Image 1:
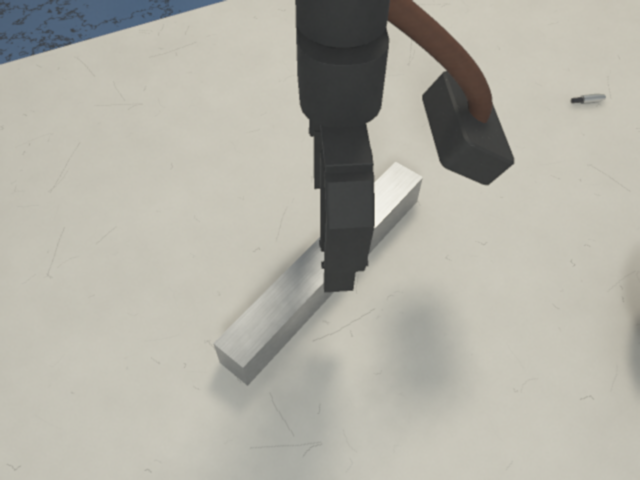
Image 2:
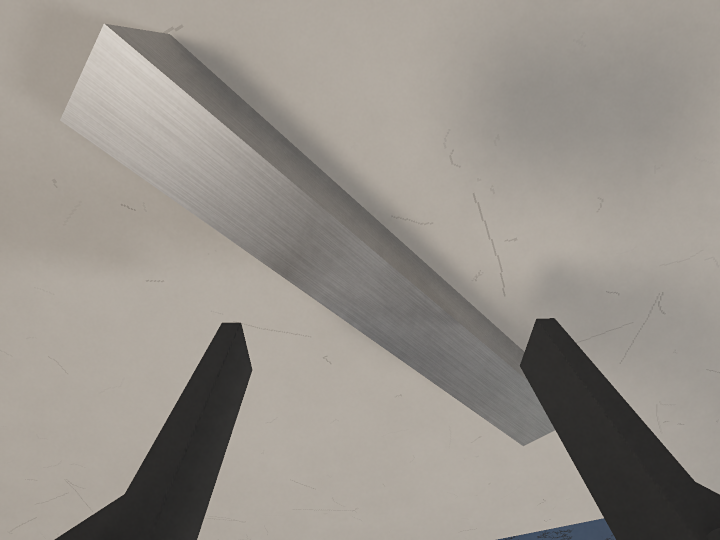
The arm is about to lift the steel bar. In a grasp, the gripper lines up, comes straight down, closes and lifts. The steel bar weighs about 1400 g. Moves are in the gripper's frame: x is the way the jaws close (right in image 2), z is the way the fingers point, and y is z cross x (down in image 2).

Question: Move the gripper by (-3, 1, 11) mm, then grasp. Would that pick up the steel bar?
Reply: No

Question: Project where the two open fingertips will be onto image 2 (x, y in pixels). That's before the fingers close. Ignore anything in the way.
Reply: (246, 324) and (501, 320)
